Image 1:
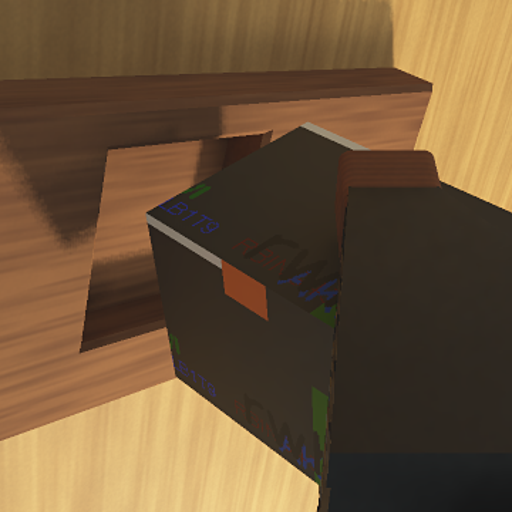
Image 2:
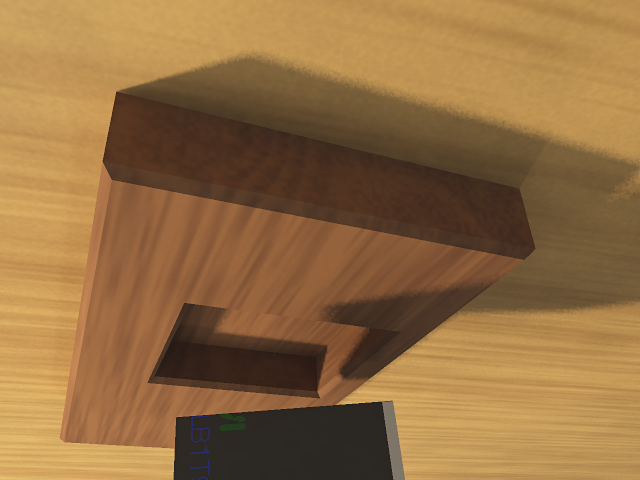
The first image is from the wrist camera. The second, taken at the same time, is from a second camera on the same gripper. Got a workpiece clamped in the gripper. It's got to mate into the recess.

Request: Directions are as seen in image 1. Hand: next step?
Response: Tilt the workpiece's rear end 3° farther from the camera, pivoting on its leading end. Twist it 20° clockwise, as seen from its rear end. Shift the workpiece 3.6 mm down in the image and 2.3 mm farther from the camera. Then push it straight in.

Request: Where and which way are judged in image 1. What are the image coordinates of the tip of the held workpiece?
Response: [239, 251]

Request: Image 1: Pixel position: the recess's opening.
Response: [178, 238]

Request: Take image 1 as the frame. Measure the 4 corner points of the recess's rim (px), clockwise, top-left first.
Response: [112, 152], [267, 135], [228, 304], [85, 346]

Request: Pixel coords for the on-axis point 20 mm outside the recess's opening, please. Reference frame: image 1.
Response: [261, 292]

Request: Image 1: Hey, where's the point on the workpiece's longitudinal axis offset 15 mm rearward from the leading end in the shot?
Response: [307, 292]

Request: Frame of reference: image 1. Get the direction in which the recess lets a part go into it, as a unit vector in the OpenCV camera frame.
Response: [-0.70, -0.49, 0.52]

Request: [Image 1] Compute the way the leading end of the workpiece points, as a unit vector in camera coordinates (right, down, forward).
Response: [-0.69, -0.46, 0.56]

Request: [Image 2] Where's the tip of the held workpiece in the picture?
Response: [287, 438]

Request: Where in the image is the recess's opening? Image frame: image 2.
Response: [264, 359]

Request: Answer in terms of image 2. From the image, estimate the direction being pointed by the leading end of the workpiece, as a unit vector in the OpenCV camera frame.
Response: [-0.09, -0.83, 0.54]

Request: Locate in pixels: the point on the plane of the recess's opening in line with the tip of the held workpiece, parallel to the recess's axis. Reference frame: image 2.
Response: [287, 361]

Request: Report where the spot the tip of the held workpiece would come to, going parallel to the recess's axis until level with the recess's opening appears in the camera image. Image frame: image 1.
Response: [182, 216]

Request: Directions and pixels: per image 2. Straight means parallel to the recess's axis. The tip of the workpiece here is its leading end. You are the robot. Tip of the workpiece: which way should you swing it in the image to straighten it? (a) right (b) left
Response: a

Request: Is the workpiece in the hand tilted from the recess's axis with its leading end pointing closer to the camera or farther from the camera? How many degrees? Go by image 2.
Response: farther, 1°
